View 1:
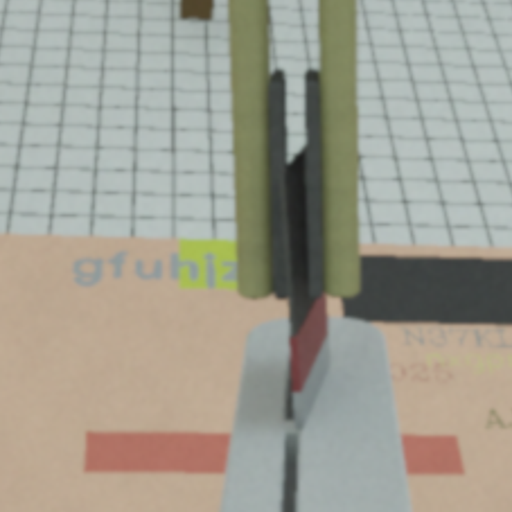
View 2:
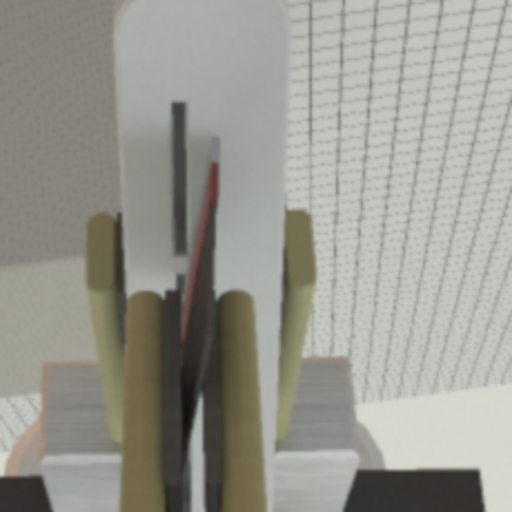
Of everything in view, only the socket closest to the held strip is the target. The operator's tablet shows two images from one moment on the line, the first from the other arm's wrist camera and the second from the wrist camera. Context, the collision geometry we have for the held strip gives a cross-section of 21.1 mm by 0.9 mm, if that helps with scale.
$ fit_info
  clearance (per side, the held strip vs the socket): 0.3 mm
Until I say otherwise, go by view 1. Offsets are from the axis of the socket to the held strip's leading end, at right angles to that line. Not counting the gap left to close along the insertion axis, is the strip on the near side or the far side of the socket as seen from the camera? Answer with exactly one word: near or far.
near
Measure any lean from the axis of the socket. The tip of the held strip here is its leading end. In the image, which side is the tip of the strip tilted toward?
Right
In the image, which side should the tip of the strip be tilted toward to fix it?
Left
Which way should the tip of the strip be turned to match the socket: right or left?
Left
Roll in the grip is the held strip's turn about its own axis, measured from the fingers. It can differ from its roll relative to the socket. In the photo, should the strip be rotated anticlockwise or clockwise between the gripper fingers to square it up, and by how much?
It should be rotated 8° anticlockwise between the fingers.
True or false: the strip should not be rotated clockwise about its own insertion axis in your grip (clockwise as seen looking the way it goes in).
True
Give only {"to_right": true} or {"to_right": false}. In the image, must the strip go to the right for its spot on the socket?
{"to_right": false}
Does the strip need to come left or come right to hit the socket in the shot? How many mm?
Left, 2.3 mm
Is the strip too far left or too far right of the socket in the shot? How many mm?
Right, 2.3 mm
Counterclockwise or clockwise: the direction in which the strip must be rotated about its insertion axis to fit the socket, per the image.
counterclockwise
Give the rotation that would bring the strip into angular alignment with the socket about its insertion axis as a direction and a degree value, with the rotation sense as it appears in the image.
anticlockwise 8 deg
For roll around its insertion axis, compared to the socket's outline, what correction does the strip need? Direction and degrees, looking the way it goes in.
Counterclockwise 8°
